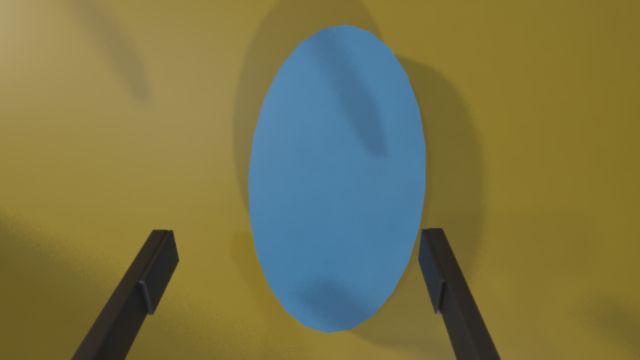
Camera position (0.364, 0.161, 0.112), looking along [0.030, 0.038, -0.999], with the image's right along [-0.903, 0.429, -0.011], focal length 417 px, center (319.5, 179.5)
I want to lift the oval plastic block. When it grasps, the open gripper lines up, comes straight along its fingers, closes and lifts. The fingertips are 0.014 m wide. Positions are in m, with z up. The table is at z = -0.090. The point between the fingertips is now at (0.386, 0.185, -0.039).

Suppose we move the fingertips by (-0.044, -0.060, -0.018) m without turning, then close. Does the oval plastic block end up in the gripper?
No

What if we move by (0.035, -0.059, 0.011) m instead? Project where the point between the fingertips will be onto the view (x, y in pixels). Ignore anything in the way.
(125, 138)

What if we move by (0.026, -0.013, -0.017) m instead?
(228, 235)

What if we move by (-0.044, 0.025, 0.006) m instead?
(439, 259)
